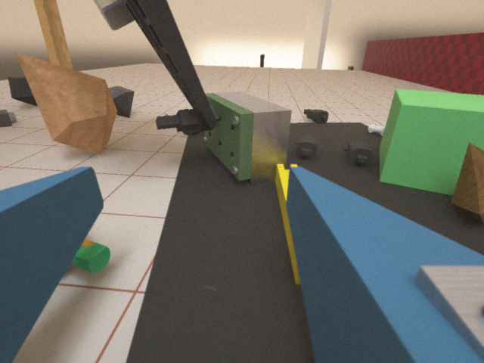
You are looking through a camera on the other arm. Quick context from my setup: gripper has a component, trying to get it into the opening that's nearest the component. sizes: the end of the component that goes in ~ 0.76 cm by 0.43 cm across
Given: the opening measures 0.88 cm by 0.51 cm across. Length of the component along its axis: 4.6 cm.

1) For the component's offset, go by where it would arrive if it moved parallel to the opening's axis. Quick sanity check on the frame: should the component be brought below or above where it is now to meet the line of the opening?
Below
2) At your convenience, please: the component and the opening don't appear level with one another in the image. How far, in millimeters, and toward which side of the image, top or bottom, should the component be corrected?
Toward the bottom, 1 mm
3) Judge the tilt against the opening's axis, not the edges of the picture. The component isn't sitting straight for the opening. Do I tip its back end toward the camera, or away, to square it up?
Away
